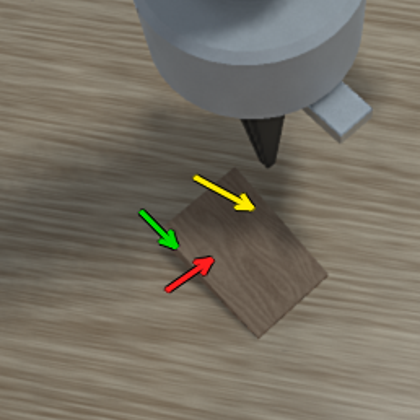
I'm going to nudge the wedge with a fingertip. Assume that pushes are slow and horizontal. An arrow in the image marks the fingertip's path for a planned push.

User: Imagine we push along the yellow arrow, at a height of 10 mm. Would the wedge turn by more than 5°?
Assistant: Yes
